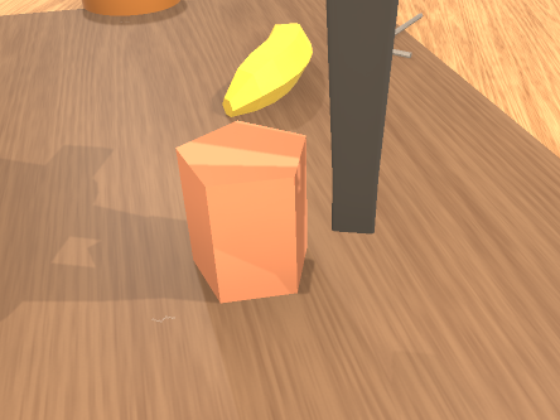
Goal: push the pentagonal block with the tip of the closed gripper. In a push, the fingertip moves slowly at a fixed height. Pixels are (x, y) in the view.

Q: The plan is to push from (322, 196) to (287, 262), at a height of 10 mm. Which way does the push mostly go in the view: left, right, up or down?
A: down

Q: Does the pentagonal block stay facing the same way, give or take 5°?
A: No
